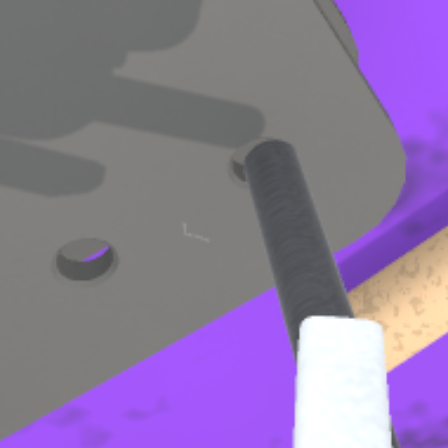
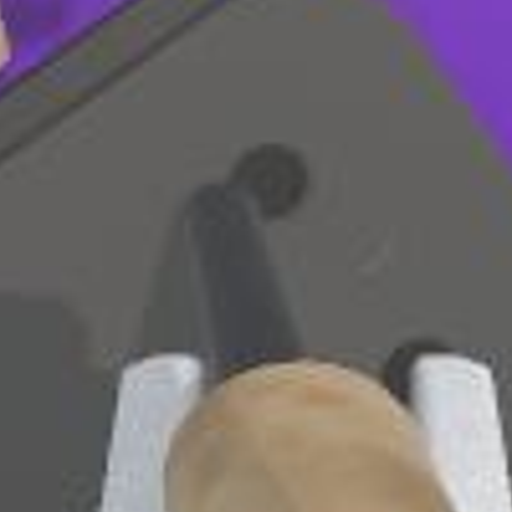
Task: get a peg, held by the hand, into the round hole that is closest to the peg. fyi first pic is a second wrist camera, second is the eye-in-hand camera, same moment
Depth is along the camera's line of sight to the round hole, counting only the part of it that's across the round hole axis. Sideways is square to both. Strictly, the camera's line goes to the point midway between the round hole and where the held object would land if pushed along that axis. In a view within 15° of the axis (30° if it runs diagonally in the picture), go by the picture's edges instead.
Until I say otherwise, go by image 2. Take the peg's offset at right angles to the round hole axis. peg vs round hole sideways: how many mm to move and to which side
4.4 mm, right

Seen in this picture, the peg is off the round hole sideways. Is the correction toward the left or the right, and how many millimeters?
Toward the right, 4.4 mm

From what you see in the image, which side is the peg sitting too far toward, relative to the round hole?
The left

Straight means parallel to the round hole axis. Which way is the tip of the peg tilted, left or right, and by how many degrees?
Right, 3 degrees

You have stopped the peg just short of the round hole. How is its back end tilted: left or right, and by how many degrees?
Left, 3°
